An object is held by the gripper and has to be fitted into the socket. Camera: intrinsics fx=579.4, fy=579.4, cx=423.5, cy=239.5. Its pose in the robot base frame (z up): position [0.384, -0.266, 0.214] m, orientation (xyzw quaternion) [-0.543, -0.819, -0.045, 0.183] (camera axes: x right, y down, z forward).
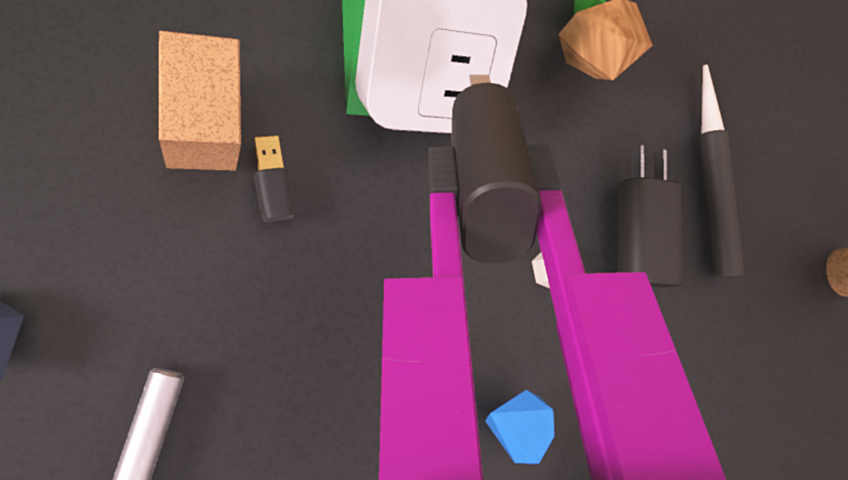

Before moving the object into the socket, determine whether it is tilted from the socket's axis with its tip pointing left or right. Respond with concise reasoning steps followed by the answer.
Tip at (477, 93)
50 mm back along its center line: (495, 196)
If it were straight, that would be at (551, 156)
The difference has a component of 47.8 px left
At about 3.55 px/mm, that's 47.8 / 3.55 = 13.5 mm
Its tail end leans asin(13.5 / 50) = 16° that way, so its tip points right
Final answer: right

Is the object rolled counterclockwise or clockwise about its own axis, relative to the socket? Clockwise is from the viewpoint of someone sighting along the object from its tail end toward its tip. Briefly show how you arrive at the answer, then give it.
Across its tip, its midline runs from (468, 93) to (487, 93)
Matched to the socket, that would run from (468, 91) to (487, 95)
So it's rolled about 13° counterclockwise
Final answer: counterclockwise

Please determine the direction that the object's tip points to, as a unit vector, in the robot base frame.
[-0.81, -0.13, -0.57]

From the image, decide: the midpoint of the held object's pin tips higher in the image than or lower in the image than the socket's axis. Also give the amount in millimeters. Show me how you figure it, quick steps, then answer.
Tip at (477, 93), socket at (457, 76)
Gap along the axis ≈ 25.7 mm
Pushed straight in, it lands at (450, 70)
Its miss has a component of 6.9 px up in the image
Scale that way ≈ 2.75 px/mm
Offset = 6.9 / 2.75 = 2.5 mm
Final answer: higher, 2.5 mm

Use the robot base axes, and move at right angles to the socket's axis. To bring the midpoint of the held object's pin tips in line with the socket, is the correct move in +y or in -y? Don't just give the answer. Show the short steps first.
Move right ≈ 2.5 mm, along [-0.54, 0.83, 0.12]
Move down in the image ≈ 2.5 mm, along [0.62, 0.49, -0.61]
y: 2.5 × 0.83 + 2.5 × 0.49 = 3.3 mm
Final answer: +y

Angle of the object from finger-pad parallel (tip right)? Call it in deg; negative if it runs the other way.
0

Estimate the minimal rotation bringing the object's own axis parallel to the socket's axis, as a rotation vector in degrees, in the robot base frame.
[-3, -18, 8]

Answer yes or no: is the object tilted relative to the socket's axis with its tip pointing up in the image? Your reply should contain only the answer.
yes

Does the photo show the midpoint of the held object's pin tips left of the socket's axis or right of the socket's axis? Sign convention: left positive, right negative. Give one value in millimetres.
2.5
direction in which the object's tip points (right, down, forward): [-0.03, -0.72, 0.70]
